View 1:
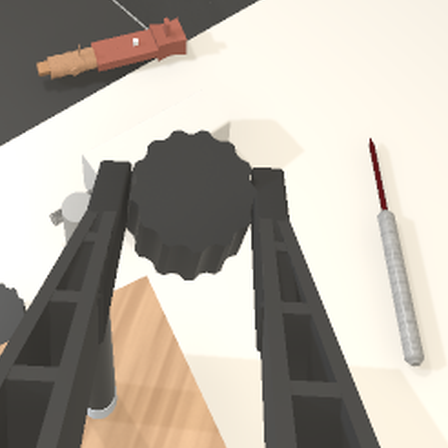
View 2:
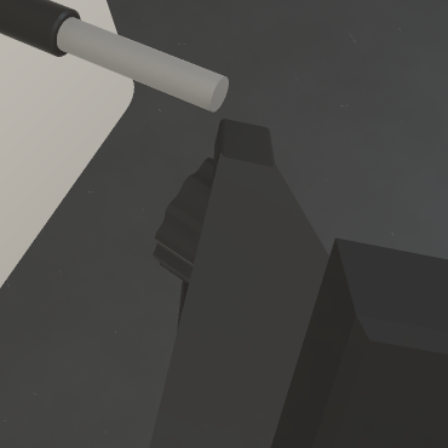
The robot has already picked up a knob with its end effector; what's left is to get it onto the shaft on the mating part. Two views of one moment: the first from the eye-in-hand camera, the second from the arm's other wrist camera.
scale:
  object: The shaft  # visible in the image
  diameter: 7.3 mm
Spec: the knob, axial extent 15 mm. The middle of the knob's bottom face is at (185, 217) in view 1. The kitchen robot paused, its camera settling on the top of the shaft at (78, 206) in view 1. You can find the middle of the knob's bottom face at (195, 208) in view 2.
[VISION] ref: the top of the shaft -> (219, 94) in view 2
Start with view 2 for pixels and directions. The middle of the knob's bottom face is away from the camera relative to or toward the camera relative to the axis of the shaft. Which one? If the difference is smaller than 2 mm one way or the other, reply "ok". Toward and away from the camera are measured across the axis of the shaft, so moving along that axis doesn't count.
away
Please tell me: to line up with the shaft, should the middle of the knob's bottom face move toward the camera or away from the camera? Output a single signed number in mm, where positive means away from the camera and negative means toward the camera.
-8.1
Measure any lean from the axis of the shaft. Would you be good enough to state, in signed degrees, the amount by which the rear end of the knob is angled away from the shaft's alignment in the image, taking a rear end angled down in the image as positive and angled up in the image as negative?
+7.4°
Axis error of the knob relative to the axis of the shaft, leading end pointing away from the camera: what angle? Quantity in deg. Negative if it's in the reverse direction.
3.0
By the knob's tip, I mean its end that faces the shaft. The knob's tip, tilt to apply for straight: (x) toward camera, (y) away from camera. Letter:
x
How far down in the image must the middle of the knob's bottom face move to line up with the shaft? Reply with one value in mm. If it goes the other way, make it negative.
-22.4
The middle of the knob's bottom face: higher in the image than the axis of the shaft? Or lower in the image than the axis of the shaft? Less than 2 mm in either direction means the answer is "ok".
lower
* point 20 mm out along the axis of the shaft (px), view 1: (72, 153)
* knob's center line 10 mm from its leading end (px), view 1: (191, 197)
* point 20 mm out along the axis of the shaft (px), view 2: (314, 132)
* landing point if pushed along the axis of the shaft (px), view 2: (187, 204)
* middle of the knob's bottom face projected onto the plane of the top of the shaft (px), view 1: (185, 222)
